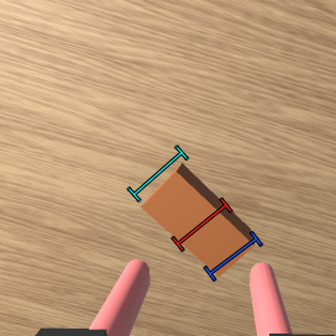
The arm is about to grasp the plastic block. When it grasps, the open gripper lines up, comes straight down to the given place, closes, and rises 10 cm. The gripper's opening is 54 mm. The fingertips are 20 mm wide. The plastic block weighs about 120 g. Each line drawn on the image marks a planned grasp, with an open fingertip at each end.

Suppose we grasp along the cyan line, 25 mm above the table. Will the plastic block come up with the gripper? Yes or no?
No
